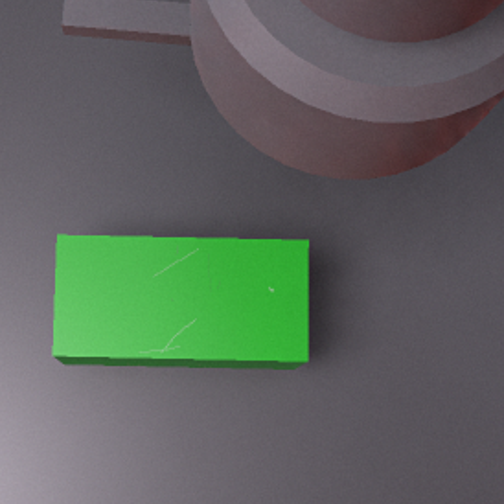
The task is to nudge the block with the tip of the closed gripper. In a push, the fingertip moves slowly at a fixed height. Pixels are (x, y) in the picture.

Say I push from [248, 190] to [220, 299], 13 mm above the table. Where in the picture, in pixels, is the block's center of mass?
[180, 305]

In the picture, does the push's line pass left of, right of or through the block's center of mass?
Right of it

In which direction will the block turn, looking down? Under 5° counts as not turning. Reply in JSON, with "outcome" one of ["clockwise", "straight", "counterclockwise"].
{"outcome": "clockwise"}
